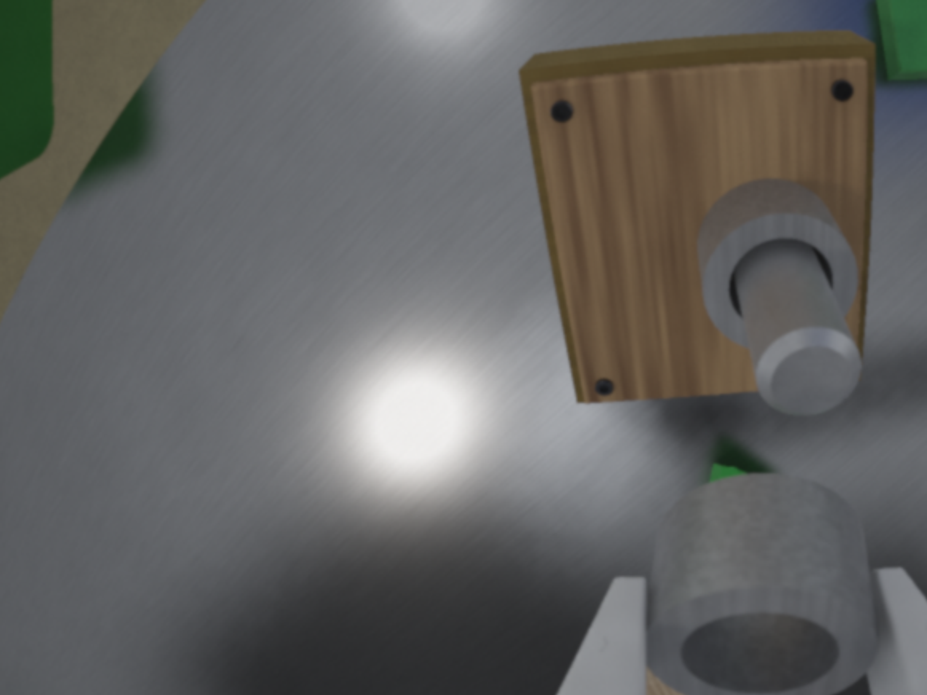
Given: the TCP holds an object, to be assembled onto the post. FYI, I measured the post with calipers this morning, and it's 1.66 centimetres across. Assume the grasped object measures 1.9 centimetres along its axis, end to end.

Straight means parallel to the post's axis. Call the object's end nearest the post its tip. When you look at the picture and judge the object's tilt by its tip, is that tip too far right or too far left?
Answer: The tip is too far right.
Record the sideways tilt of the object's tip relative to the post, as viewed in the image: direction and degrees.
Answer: Right, 6°
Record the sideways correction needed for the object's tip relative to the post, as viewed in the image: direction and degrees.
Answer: Left, 6°
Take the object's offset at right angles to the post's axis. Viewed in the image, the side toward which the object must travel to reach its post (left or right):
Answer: Right
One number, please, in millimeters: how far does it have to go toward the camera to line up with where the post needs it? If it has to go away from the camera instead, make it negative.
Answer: +12.7 mm
